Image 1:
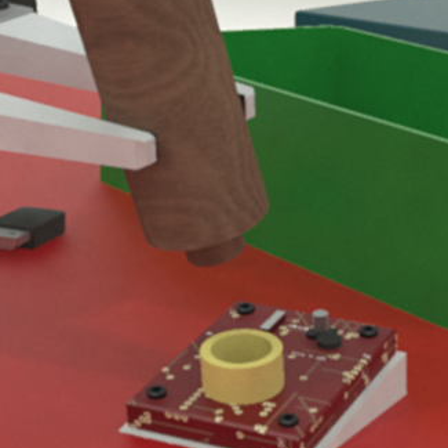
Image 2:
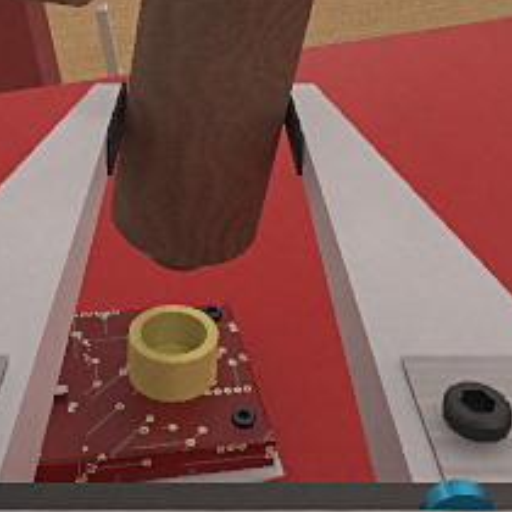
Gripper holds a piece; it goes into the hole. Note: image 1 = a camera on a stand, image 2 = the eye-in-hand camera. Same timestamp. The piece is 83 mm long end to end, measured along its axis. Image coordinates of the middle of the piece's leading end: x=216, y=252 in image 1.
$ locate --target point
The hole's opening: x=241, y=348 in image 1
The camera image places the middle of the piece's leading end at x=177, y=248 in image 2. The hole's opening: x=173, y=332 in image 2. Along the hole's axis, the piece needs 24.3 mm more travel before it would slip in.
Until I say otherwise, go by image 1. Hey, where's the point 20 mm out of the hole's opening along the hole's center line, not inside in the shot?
x=236, y=273
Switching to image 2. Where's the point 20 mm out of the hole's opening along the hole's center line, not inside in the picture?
x=176, y=252
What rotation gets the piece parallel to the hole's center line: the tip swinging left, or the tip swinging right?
Right
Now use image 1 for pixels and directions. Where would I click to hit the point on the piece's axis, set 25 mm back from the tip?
x=187, y=156
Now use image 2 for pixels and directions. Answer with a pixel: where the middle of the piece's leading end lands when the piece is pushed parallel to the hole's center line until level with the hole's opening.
x=174, y=348
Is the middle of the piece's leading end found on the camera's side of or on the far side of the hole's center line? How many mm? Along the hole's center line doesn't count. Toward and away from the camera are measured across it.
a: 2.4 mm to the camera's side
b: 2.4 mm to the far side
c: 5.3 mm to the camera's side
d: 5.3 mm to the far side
c
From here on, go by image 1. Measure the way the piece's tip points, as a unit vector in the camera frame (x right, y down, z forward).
[0.23, 0.84, 0.49]
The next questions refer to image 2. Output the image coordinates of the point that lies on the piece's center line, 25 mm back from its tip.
x=197, y=147
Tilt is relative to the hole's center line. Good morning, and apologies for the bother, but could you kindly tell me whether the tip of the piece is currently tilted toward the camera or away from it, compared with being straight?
Away
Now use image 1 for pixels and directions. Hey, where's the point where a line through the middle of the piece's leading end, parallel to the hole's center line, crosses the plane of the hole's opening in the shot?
x=222, y=343
